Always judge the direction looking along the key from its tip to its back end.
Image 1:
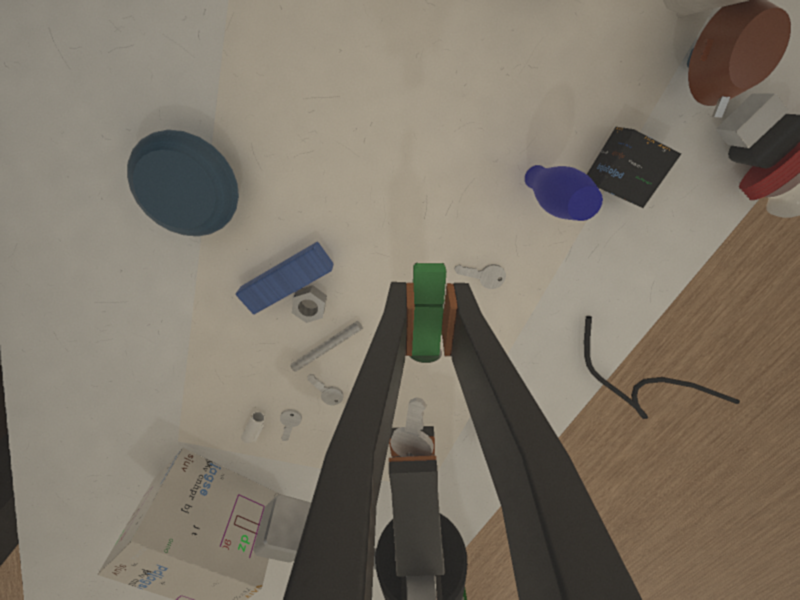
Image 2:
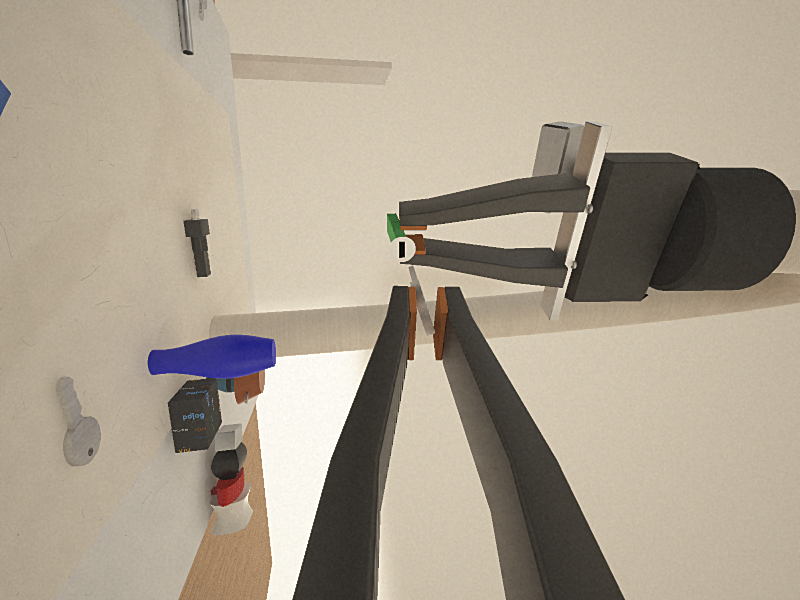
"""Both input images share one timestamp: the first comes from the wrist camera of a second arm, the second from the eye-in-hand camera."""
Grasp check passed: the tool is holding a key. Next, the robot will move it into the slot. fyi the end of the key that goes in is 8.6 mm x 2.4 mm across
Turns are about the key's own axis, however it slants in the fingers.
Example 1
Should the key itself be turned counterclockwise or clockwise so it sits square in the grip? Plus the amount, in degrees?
Counterclockwise, 19°
